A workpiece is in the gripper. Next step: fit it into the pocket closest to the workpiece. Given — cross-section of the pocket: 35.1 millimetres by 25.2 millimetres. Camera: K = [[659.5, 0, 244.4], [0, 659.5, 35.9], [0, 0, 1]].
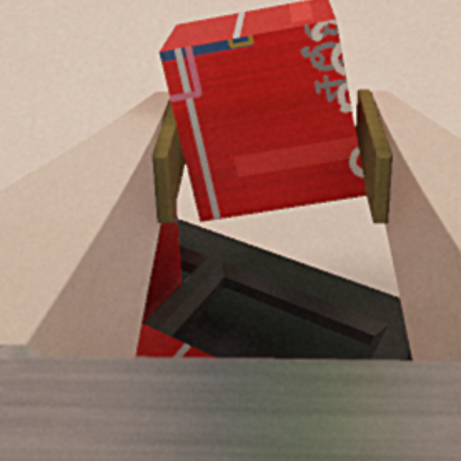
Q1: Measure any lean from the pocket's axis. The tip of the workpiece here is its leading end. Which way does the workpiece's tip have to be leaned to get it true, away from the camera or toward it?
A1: Away
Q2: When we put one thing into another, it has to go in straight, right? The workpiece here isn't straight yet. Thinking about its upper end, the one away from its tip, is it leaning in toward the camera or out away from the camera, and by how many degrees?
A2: Out away from the camera, 5 degrees.
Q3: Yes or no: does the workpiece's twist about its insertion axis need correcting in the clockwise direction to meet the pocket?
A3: Yes
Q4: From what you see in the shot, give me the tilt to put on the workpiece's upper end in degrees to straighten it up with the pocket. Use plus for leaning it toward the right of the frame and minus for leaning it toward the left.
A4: 10°
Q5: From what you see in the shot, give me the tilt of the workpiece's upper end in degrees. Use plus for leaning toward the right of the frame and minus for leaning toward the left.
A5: -10°
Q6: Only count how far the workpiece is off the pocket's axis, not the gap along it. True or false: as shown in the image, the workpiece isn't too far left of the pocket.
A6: True
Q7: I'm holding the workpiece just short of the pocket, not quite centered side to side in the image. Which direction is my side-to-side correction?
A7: Leftward.
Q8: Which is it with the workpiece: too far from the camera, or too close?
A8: Too far from the camera, 7 mm.
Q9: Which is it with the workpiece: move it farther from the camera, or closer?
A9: Move it closer to the camera, 7 mm.
